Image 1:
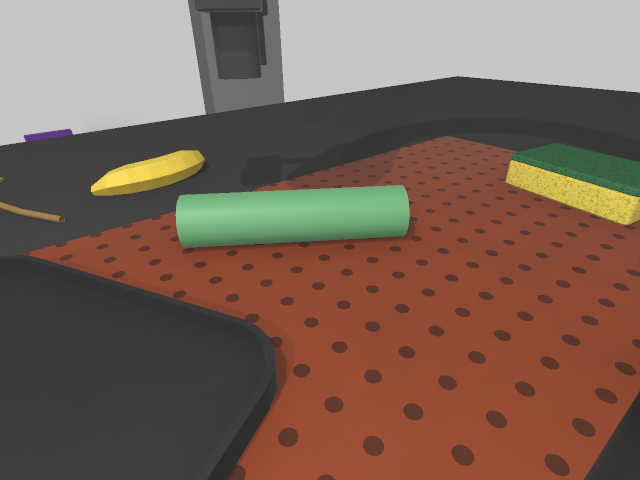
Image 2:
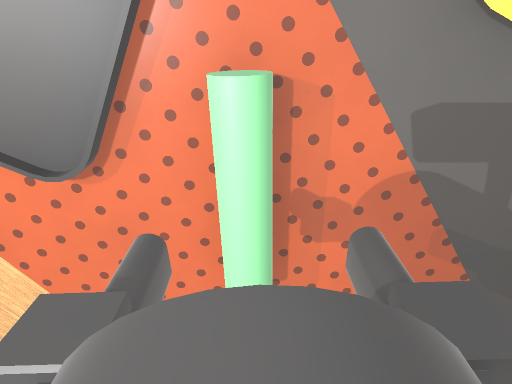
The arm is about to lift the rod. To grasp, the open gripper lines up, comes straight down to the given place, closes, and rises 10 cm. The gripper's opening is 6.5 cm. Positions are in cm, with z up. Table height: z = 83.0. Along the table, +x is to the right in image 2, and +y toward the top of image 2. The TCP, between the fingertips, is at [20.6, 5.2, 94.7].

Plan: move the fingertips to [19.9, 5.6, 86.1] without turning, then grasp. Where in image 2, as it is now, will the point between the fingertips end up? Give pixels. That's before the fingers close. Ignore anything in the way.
[244, 161]

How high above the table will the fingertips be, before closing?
3.1 cm

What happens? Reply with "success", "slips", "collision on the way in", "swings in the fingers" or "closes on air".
slips

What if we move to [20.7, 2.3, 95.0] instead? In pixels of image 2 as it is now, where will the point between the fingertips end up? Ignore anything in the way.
[260, 316]

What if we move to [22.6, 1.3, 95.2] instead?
[306, 338]

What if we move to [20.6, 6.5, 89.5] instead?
[256, 169]

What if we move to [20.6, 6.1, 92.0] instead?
[257, 199]
